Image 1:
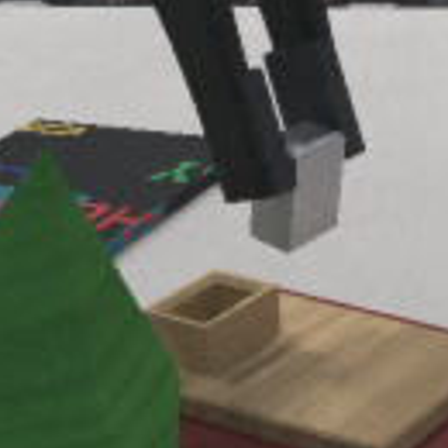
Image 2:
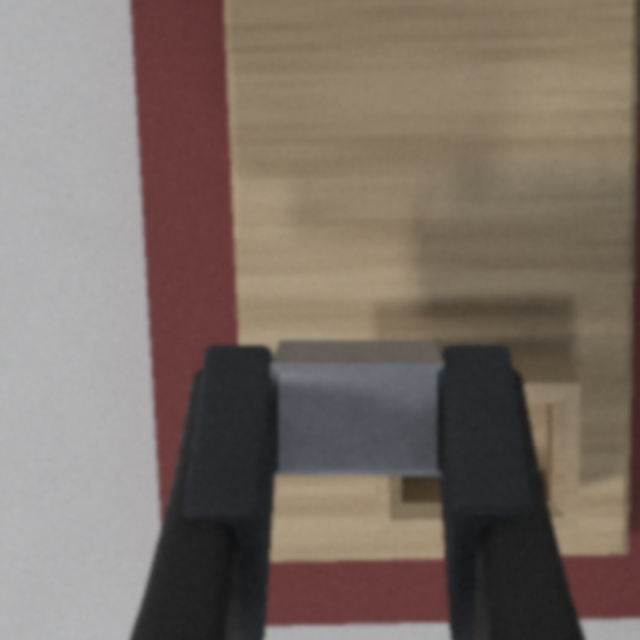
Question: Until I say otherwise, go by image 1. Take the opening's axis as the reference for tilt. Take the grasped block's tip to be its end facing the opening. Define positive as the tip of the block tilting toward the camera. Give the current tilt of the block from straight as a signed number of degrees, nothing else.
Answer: -7

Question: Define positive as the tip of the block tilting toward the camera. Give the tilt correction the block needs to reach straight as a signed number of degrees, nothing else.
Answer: 7

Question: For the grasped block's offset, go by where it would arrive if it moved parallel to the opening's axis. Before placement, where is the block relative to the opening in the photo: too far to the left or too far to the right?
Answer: It's too far to the right.

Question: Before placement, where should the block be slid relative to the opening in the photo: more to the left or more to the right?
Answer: It should be slid more to the left.

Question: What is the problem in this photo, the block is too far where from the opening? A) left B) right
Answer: B

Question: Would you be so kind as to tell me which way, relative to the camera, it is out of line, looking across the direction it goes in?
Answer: Away from the camera

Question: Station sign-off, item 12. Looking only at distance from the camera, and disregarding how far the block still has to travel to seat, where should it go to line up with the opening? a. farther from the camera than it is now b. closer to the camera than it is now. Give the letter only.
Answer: b

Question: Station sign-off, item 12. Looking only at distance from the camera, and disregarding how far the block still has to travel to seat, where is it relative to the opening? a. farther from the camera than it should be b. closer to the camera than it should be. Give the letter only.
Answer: a

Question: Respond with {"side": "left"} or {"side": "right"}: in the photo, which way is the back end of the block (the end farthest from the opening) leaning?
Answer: {"side": "right"}

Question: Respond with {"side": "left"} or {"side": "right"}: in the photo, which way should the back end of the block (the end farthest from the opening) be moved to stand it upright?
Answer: {"side": "left"}

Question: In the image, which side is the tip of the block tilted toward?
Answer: Left
